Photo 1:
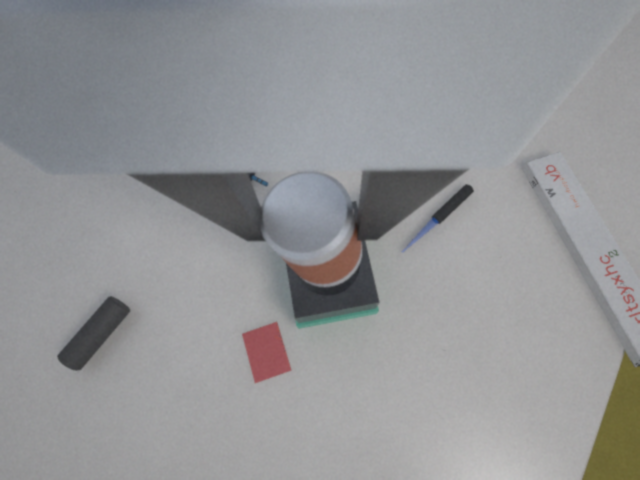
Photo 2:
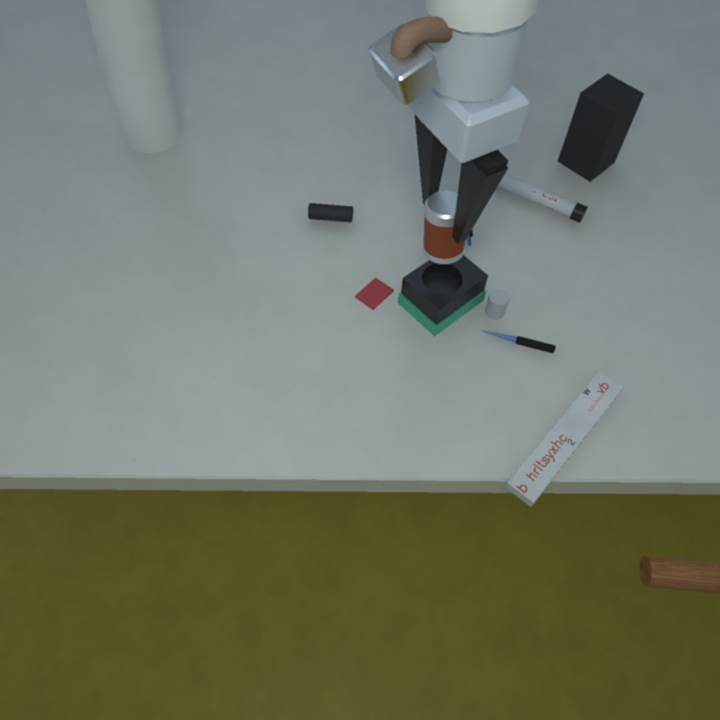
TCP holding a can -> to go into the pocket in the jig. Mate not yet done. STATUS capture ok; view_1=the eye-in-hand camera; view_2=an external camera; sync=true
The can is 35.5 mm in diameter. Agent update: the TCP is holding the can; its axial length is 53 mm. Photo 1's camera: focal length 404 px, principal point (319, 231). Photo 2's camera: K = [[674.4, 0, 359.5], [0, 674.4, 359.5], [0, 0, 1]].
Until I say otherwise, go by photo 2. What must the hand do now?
Tilt the can's back end 5° right and 5° toward the camera, pivoting on its leading end. Move the can 3.2 mm right and 3.2 mm away from the camera. Then push it straight in.
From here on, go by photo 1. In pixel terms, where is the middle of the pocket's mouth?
(327, 263)
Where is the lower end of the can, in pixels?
(326, 251)
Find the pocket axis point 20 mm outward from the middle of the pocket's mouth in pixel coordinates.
(326, 253)
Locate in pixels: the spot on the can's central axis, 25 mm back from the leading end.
(317, 235)
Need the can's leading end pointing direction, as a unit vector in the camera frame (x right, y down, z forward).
[0.17, 0.32, 0.93]
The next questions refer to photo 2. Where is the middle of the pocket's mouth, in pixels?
(442, 278)
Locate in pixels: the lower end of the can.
(443, 251)
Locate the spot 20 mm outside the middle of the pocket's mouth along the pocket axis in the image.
(444, 264)
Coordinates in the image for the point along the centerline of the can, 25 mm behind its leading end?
(445, 229)
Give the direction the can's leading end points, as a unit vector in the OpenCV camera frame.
[0.05, 0.62, 0.78]
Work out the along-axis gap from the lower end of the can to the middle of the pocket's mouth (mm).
39.6
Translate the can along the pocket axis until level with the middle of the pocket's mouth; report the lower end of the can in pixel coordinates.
(438, 280)
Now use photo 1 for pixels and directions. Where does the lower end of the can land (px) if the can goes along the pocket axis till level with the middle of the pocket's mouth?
(328, 270)
